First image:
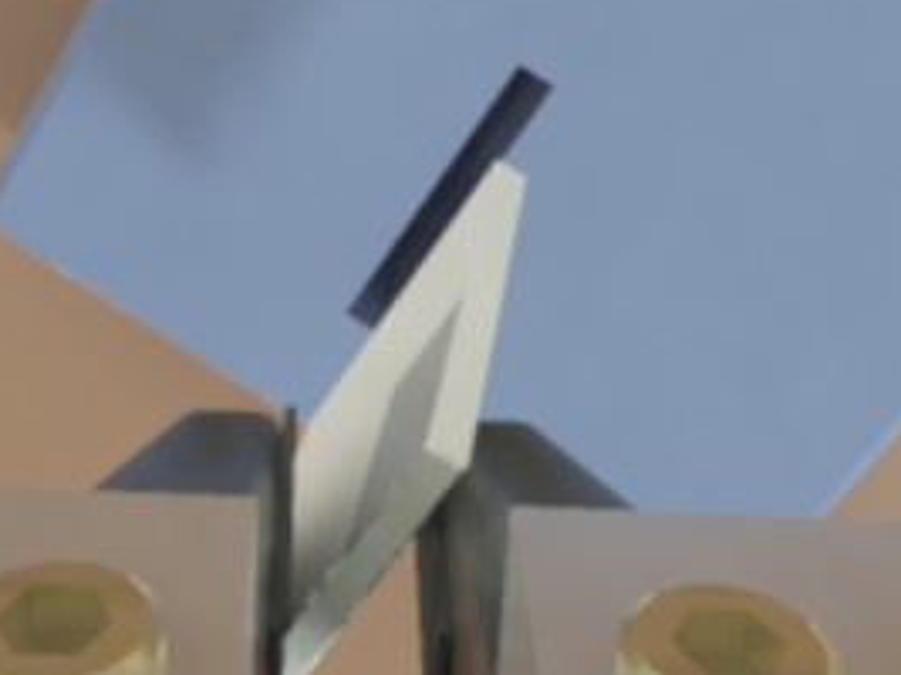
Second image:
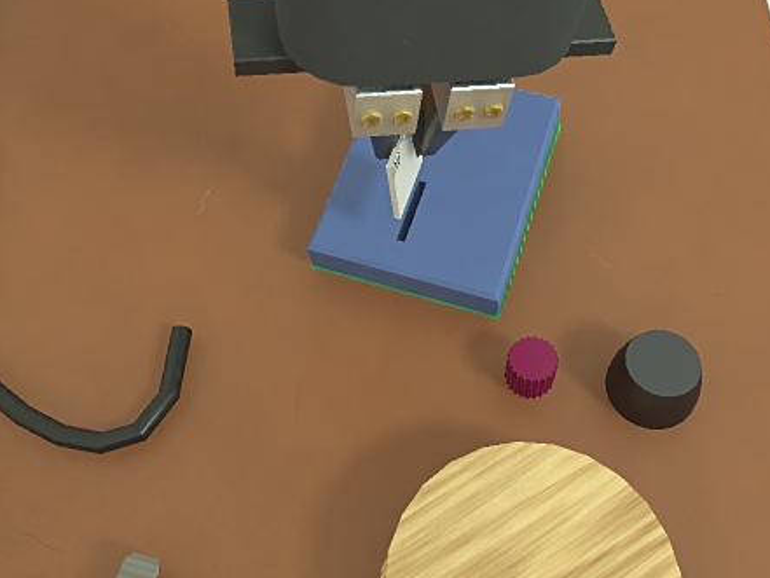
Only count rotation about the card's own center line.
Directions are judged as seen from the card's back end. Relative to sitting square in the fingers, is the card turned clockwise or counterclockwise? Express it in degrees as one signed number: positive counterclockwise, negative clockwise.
-28.3
